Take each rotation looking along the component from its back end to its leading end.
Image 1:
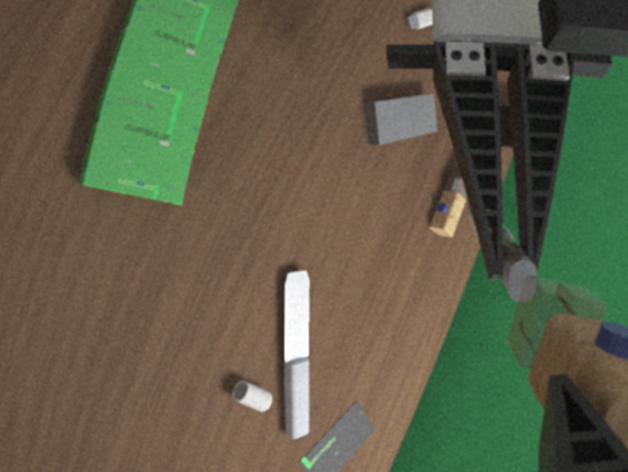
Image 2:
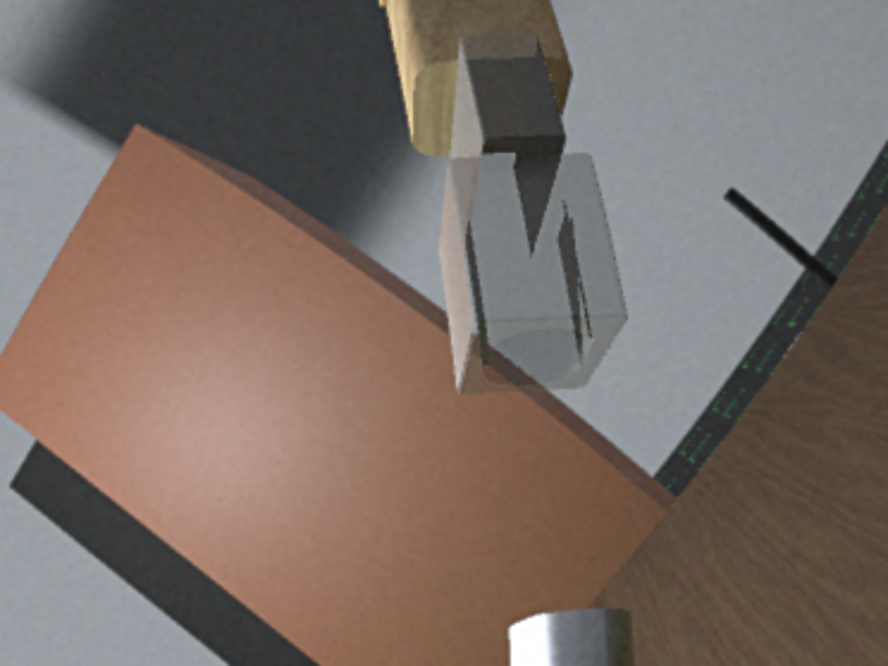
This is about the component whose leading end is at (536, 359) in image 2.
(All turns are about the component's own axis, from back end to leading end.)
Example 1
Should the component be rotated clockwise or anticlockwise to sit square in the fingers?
Anticlockwise
